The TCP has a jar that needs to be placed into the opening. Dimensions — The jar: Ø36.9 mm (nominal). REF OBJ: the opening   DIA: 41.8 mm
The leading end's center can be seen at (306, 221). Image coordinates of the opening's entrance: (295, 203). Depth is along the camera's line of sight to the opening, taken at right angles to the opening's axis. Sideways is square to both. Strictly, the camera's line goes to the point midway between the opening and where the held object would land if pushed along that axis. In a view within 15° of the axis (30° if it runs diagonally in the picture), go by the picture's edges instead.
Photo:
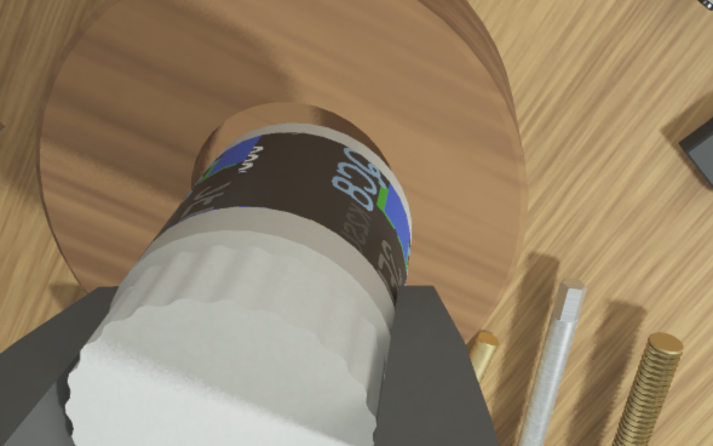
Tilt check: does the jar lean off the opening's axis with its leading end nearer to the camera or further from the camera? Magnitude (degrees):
0°

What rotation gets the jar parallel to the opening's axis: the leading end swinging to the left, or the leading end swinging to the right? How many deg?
0°

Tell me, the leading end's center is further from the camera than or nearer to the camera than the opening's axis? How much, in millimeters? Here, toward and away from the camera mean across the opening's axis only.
nearer, 7.9 mm

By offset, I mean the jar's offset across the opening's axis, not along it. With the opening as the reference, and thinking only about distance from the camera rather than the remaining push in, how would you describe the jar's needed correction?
Further from the camera
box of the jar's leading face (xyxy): [212, 131, 400, 301]
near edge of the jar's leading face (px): (341, 140)
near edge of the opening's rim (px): (333, 112)
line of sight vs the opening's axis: 27°
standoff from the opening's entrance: 20.3 mm
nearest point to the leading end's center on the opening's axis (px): (274, 250)
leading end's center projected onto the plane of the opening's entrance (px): (324, 176)
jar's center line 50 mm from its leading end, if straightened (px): (234, 402)
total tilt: 0°
